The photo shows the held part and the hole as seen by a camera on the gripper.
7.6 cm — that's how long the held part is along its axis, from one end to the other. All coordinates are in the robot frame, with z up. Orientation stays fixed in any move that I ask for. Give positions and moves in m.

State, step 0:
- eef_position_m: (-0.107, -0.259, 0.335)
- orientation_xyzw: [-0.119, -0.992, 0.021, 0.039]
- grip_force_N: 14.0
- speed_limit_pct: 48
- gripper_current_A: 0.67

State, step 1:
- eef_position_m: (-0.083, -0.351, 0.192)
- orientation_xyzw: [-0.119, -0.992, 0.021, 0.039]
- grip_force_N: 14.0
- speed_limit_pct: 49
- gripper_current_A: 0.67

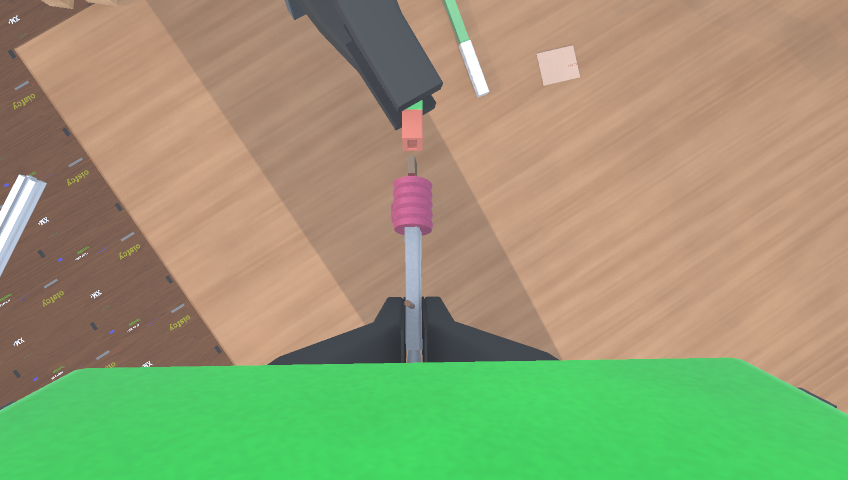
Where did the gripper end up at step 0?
(-0.107, -0.259, 0.335)
